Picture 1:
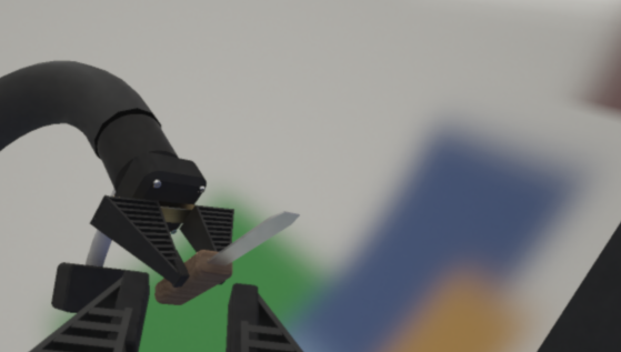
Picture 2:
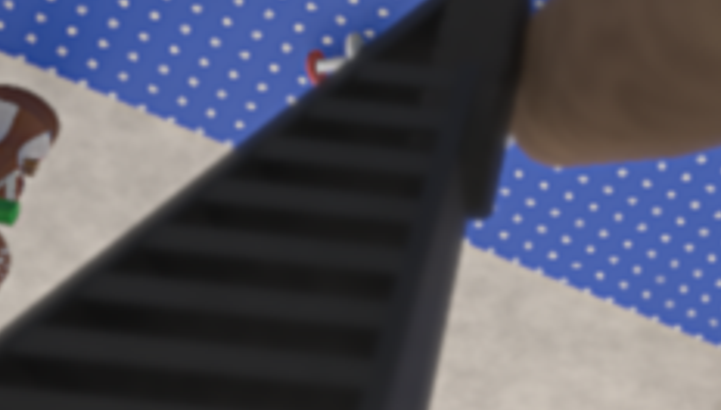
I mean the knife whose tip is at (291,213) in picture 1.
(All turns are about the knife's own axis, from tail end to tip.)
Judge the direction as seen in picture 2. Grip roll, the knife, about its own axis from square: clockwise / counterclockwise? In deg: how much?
Counterclockwise, 12°
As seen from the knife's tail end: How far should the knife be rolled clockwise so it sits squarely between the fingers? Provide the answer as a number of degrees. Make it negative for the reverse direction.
12
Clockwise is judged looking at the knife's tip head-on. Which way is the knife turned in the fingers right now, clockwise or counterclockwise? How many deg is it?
Clockwise, 12°
